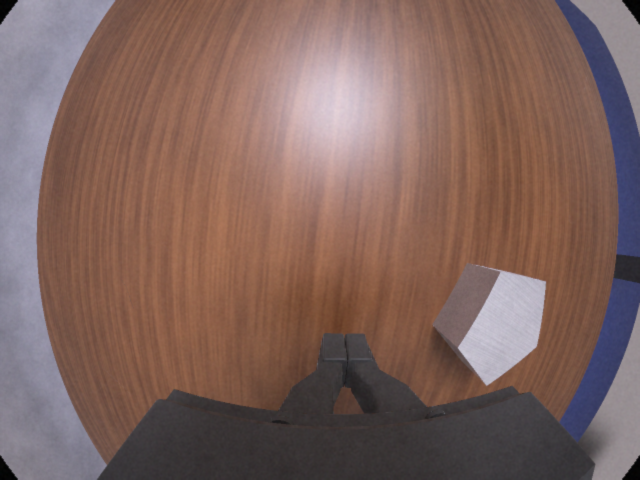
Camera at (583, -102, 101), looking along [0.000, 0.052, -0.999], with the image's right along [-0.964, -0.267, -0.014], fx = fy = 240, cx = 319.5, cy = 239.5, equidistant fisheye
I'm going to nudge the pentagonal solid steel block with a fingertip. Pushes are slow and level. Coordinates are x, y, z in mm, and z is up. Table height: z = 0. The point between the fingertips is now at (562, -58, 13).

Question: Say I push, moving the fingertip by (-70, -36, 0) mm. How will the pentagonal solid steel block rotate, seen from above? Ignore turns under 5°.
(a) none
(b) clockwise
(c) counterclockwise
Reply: b

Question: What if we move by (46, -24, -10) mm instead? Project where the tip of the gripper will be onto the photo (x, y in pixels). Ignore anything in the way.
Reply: (252, 258)

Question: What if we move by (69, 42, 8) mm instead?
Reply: (174, 380)
